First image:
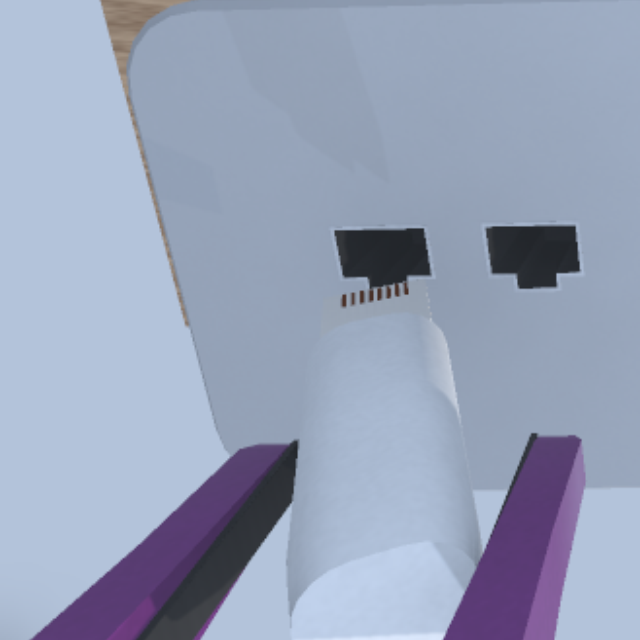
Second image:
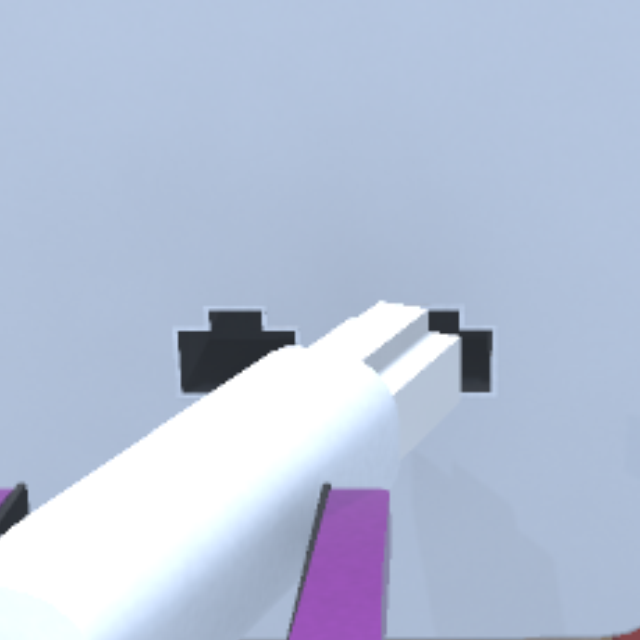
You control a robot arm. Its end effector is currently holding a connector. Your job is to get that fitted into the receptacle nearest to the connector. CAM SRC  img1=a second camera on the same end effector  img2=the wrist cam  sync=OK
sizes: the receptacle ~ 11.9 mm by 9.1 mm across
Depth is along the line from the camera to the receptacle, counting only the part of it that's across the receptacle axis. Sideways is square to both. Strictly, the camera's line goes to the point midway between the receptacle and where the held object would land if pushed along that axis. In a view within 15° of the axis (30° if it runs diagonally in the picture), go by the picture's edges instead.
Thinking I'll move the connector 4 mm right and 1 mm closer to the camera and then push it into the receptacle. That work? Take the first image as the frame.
No. That move goes the wrong way. Tilt the connector's tail end 16 degrees left and 18 degrees farther from the camera, pivoting on its tip. Shift the connector 4 mm left and 1 mm closer to the camera. Then slide it straight in.
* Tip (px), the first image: (379, 310)
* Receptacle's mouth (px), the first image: (383, 253)
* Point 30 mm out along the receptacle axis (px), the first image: (259, 382)
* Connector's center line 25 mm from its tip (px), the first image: (383, 419)
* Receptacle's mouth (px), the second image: (433, 361)
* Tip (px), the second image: (406, 358)
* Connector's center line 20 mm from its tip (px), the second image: (297, 447)
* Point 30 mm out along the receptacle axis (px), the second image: (427, 508)
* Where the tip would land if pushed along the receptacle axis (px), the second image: (409, 326)
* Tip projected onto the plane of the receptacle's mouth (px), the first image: (406, 279)

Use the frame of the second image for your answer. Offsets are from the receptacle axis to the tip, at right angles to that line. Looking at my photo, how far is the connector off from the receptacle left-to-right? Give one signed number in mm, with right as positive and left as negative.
-3 mm

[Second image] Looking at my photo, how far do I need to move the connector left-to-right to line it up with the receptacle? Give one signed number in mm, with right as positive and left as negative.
+3 mm
